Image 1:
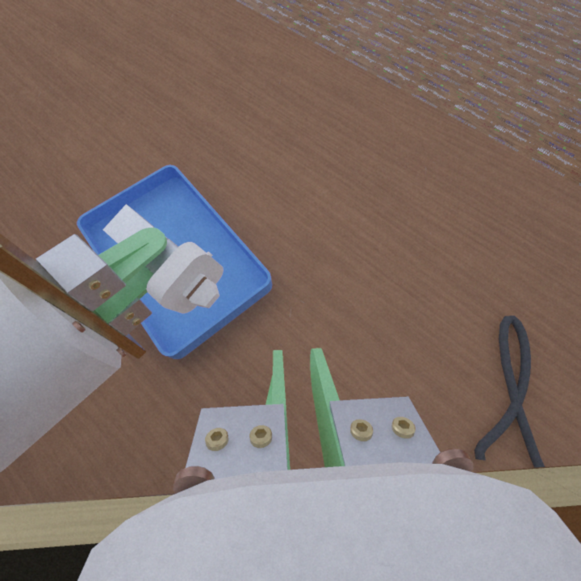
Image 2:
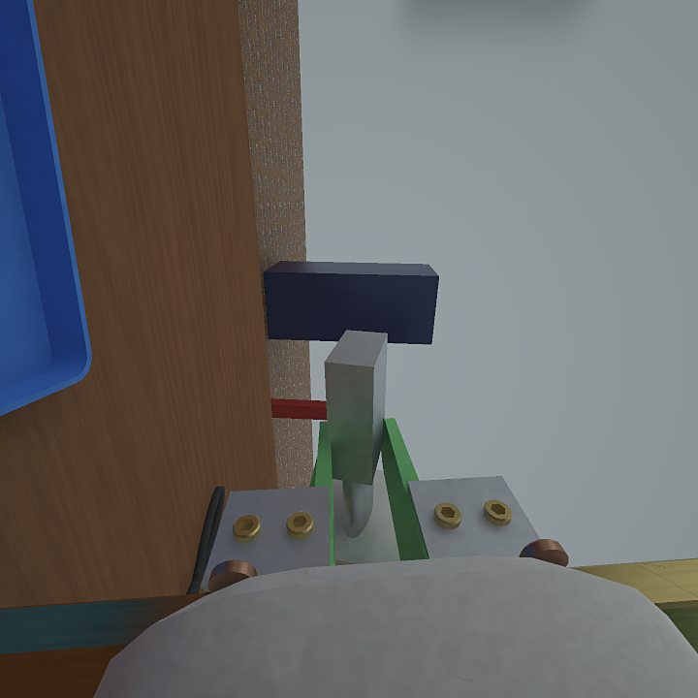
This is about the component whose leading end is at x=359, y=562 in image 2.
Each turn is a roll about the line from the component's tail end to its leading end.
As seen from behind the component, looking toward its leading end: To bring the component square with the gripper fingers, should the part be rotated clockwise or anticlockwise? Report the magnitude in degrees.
anticlockwise, 18°

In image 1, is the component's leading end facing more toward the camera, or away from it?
toward

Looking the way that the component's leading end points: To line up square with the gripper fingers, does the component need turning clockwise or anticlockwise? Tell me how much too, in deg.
anticlockwise, 18°

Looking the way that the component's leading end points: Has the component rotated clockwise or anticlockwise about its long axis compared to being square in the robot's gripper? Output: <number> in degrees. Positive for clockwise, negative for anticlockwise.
18

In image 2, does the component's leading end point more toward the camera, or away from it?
away

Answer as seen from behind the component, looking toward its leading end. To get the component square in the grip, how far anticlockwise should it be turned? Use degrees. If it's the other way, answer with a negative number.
18
